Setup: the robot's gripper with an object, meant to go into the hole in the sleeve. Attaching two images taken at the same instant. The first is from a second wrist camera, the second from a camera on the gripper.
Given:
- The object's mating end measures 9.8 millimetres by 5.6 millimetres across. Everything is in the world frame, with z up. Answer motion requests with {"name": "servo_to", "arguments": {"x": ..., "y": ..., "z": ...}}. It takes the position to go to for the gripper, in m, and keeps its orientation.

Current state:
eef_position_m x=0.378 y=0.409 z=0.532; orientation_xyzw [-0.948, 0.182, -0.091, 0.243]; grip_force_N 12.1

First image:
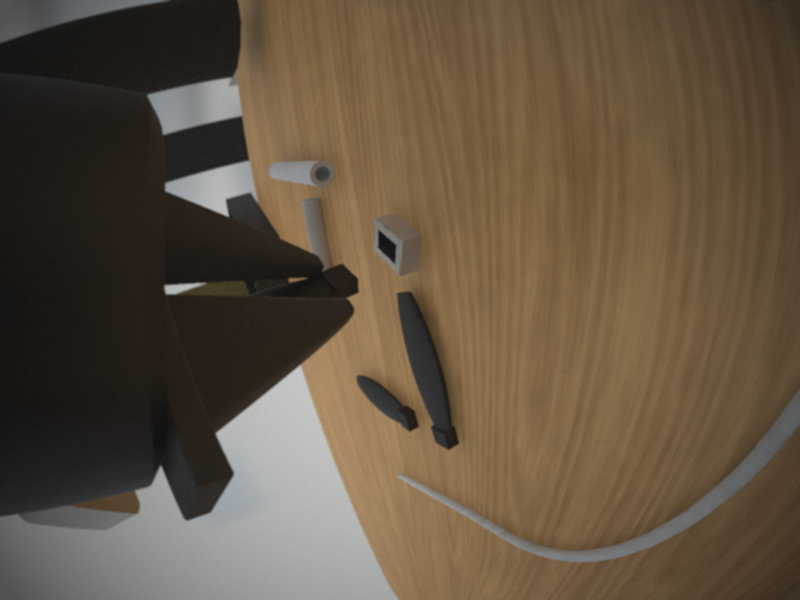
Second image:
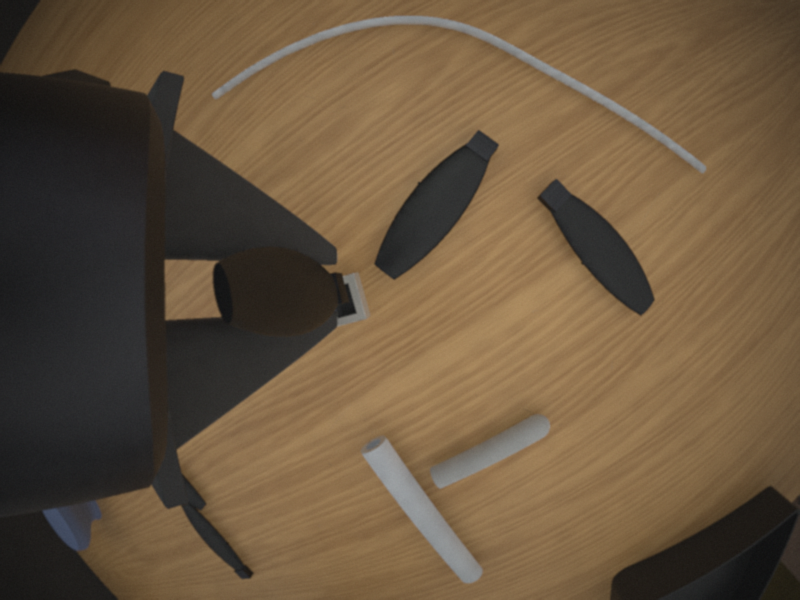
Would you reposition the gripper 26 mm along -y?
{"name": "servo_to", "arguments": {"x": 0.378, "y": 0.383, "z": 0.532}}

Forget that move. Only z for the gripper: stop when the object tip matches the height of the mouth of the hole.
{"name": "servo_to", "arguments": {"x": 0.378, "y": 0.409, "z": 0.516}}
